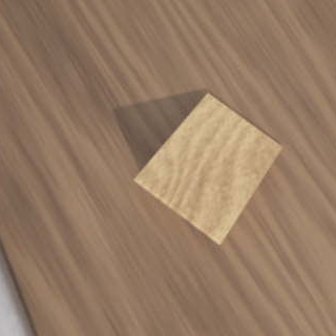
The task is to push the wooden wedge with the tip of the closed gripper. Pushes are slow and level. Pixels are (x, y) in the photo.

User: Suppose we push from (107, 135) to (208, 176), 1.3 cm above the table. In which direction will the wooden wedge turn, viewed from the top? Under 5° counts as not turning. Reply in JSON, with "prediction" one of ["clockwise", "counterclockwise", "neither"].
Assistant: {"prediction": "neither"}

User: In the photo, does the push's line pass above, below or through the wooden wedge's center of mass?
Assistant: Through it

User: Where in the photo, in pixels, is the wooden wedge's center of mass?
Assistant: (203, 176)

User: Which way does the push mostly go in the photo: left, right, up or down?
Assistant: right
